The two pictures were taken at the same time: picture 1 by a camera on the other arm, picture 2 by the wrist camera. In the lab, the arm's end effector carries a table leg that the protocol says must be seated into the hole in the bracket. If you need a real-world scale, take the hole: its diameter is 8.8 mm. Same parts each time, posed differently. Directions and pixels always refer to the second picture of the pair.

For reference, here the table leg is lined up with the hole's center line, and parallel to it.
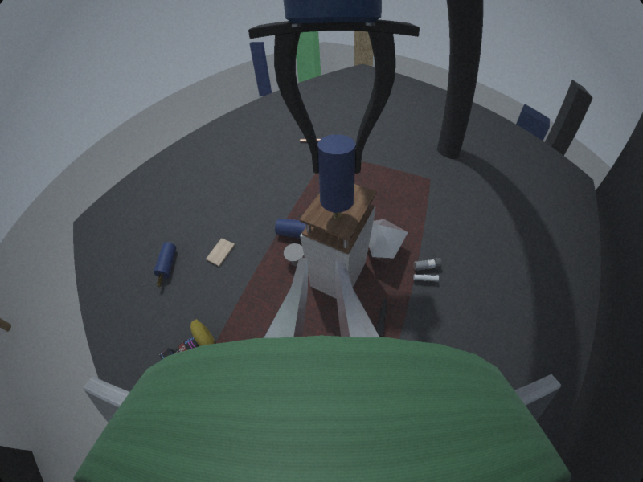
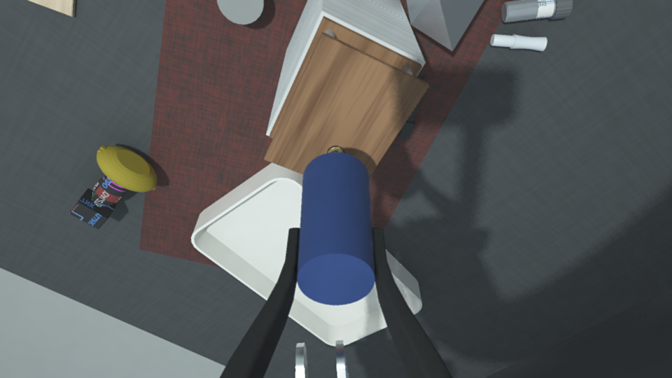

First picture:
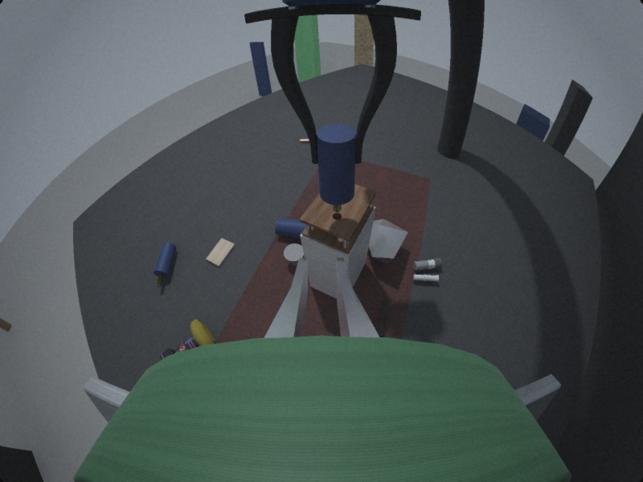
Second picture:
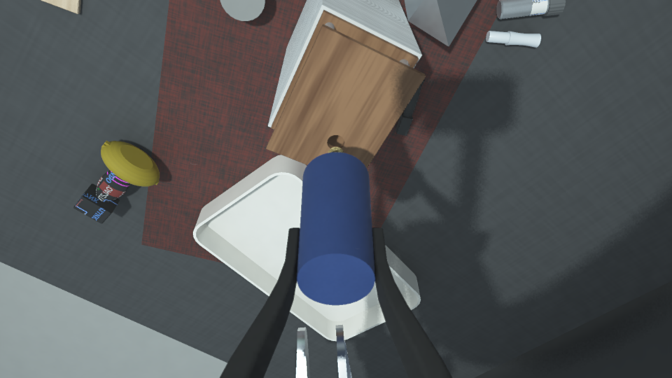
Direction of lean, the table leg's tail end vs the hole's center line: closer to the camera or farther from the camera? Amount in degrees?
0°

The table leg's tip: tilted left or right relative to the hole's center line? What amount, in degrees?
0°

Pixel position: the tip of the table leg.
(336, 153)

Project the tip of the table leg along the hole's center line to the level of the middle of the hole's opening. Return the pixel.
(335, 142)

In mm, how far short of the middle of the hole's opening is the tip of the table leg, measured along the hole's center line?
10 mm

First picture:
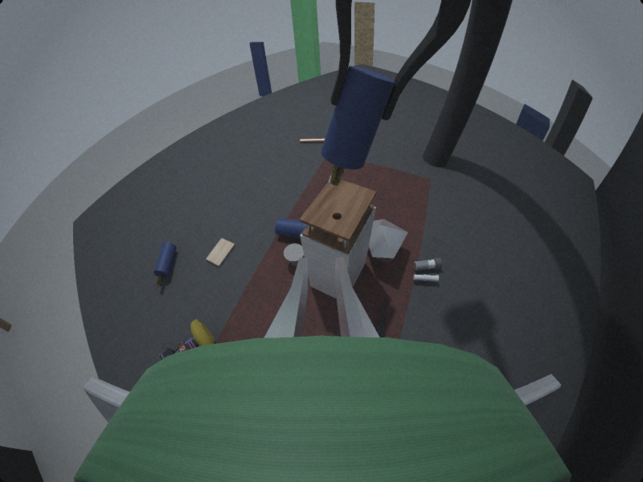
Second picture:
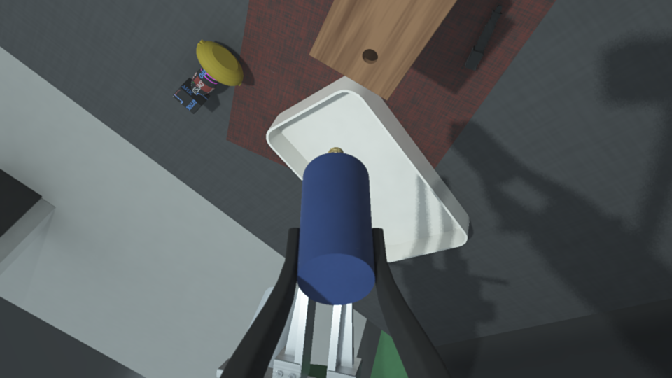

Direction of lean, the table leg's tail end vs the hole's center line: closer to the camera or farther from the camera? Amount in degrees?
closer, 13°

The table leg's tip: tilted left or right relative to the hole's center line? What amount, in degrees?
left, 13°

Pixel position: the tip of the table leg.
(336, 153)

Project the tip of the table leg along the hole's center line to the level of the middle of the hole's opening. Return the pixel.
(365, 87)

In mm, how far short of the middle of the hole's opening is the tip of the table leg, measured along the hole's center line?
60 mm

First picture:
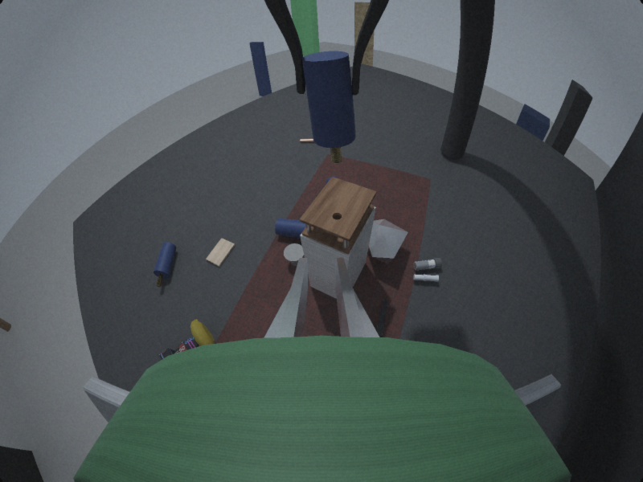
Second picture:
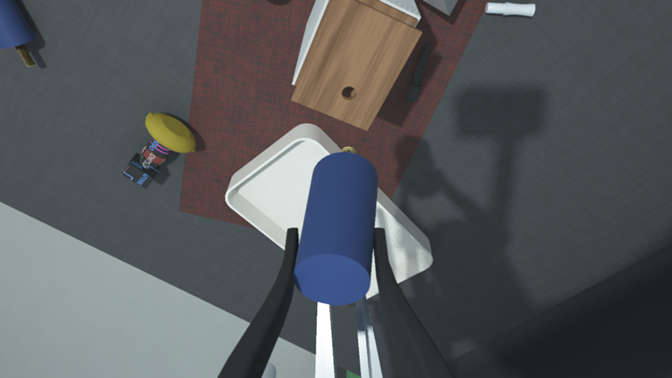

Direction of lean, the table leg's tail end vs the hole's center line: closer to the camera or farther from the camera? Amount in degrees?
0°

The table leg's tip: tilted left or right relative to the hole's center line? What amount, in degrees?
right, 4°

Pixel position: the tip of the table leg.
(348, 153)

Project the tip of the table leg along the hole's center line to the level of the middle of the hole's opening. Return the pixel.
(349, 93)

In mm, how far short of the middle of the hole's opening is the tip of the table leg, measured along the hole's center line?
64 mm
